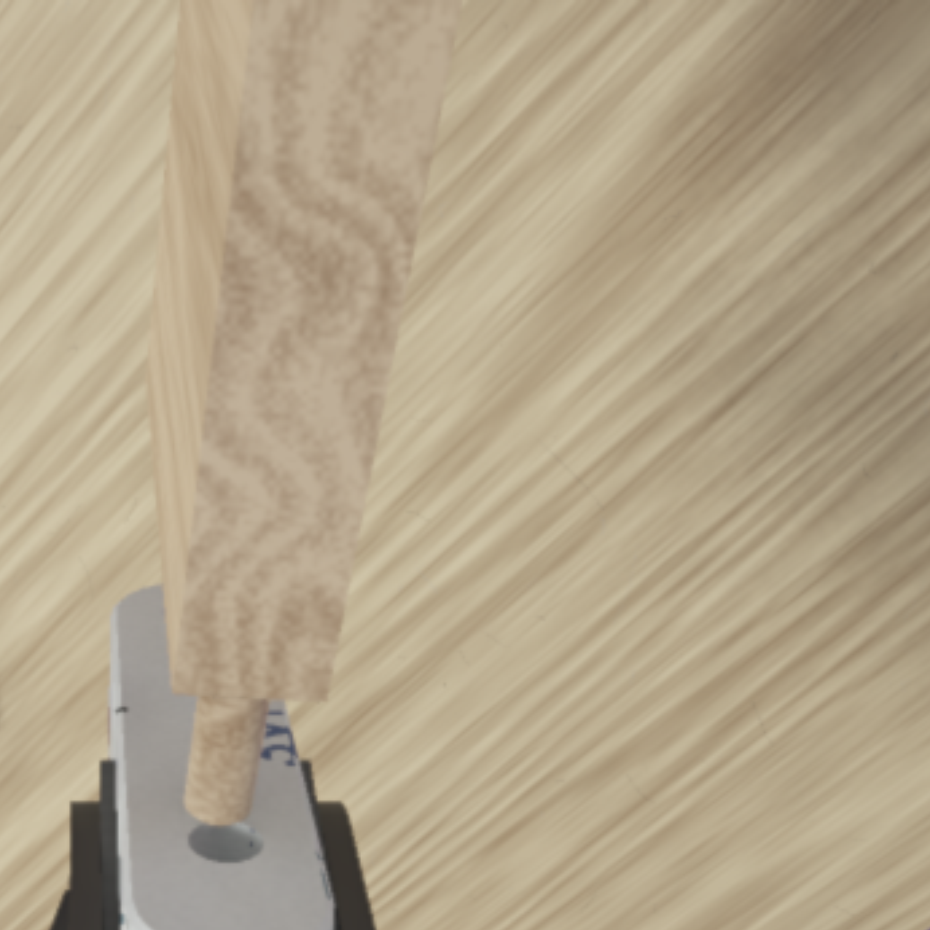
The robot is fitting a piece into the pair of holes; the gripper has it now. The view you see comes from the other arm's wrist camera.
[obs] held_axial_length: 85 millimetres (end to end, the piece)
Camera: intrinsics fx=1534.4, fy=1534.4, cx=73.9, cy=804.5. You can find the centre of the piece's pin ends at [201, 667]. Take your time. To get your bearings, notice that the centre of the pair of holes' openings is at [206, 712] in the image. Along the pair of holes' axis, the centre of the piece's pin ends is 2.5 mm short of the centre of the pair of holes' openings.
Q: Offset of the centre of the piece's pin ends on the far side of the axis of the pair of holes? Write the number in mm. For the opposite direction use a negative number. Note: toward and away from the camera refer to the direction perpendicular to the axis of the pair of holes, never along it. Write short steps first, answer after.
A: Tip at [201, 667], pair of holes at [206, 712]
Gap along the axis ≈ 2.5 mm
Pushed straight in, it lands at [199, 691]
Its miss has a component of 20.5 px further from the camera
Scale that way ≈ 5.23 px/mm
Offset = 20.5 / 5.23 = 3.9 mm
=> 3.9

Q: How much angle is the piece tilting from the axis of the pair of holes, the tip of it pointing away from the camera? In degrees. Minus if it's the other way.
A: 5

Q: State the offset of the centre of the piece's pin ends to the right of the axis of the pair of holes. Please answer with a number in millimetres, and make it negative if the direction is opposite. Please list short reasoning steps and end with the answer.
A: Tip at [201, 667], pair of holes at [206, 712]
Gap along the axis ≈ 2.5 mm
Pushed straight in, it lands at [199, 691]
Its miss has a component of 7.4 px to the left
Scale that way ≈ 11.02 px/mm
Offset = 7.4 / 11.02 = 0.7 mm
=> -0.7

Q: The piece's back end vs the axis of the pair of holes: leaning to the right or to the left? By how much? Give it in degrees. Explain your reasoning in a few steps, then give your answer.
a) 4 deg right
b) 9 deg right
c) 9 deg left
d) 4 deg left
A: Tip at [201, 667]
50 mm back along its center line: [278, 76]
If it were straight, that would be at [231, 62]
The difference has a component of 47.1 px to the right
At about 13.86 px/mm, that's 47.1 / 13.86 = 3.4 mm
Its back end leans asin(3.4 / 50) = 4° that way, so its tip points to the left
=> a

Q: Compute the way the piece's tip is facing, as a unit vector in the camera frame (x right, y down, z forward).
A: [-0.06, 0.79, 0.62]

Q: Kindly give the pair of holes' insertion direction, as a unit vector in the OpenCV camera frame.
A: [0.00, 0.85, 0.53]

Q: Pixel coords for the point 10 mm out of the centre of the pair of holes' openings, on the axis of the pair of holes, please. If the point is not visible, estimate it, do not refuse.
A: [211, 610]

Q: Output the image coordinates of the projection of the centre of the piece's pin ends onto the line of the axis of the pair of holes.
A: [207, 687]

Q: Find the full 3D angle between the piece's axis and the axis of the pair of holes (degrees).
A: 7
